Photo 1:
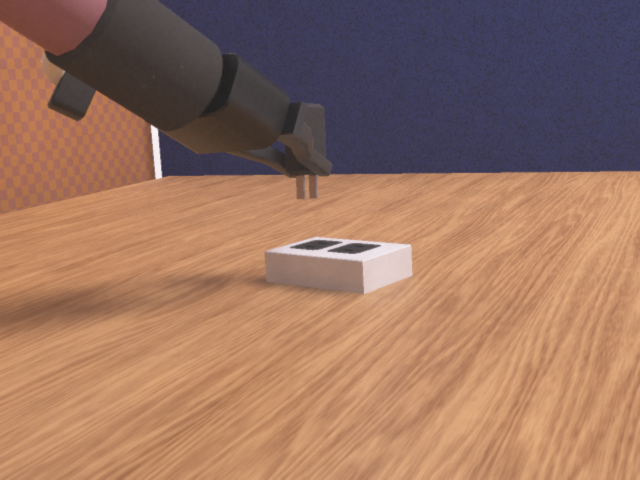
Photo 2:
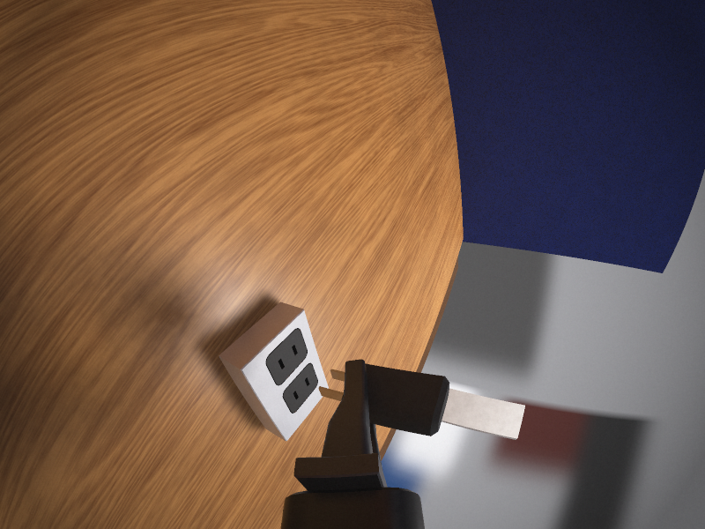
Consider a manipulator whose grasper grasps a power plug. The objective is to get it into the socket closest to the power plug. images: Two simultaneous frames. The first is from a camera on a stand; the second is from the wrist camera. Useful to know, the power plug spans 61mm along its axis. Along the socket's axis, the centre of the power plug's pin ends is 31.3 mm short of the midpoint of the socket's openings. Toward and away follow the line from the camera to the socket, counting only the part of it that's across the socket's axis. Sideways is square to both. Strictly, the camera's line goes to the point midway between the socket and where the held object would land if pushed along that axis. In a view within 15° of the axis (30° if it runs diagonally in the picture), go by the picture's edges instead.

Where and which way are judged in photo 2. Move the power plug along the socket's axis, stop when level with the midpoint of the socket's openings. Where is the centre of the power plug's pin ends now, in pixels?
(282, 362)
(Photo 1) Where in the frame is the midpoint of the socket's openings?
(316, 244)
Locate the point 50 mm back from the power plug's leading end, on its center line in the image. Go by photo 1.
(304, 121)
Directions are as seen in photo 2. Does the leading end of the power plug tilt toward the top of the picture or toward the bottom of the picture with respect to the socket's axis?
Down
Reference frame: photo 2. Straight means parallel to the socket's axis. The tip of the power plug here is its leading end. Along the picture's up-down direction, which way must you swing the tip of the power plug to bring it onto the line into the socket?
Upward
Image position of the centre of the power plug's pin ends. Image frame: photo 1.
(307, 199)
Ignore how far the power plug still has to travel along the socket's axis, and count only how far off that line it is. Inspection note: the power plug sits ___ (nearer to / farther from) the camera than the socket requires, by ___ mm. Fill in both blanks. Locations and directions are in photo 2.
Nearer to, 3.1 mm
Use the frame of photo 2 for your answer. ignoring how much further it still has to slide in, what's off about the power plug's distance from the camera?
it's too close
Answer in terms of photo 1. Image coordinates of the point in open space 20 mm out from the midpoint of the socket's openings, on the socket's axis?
(314, 214)
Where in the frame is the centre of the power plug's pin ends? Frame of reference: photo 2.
(325, 382)
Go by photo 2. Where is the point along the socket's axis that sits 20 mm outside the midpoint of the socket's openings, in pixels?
(314, 368)
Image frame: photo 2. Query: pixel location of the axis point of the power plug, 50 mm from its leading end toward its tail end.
(420, 402)
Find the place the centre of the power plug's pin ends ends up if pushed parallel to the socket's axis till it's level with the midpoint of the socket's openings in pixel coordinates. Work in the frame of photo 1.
(310, 246)
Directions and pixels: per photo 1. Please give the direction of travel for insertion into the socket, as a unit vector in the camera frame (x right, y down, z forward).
[0.06, 0.98, 0.18]
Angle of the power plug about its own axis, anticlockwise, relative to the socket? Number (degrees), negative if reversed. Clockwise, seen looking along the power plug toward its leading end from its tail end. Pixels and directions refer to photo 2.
-2
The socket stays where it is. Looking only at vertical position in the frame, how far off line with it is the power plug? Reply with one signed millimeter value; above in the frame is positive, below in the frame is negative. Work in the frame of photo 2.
-4.6 mm
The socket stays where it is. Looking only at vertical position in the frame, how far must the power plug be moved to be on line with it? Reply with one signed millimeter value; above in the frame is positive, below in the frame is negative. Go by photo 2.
+4.6 mm
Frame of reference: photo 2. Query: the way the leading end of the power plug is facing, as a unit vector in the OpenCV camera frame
[-0.89, -0.04, 0.45]
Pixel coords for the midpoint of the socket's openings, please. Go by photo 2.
(288, 357)
